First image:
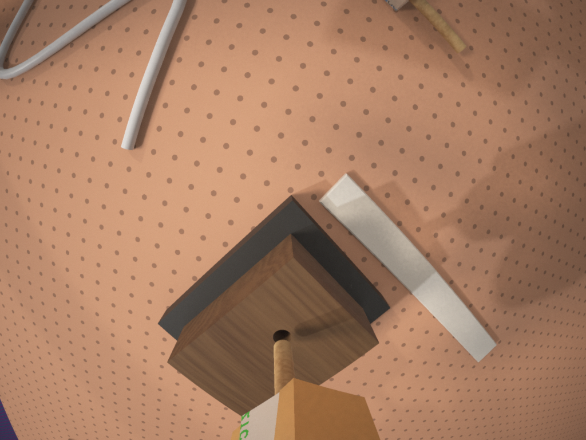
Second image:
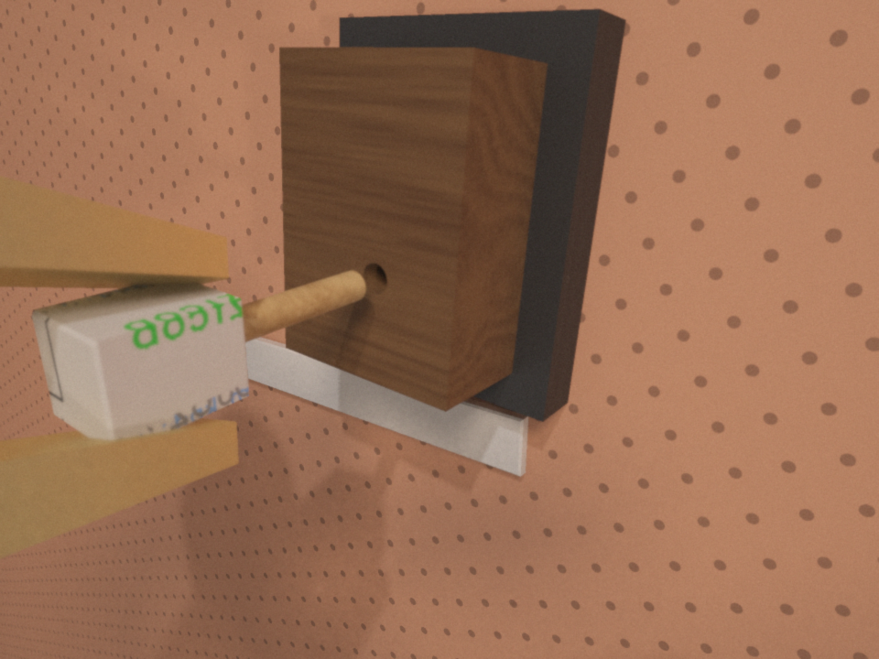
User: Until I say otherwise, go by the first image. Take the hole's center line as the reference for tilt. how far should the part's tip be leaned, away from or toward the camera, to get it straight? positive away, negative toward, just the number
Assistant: -3°
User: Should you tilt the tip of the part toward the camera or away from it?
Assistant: toward
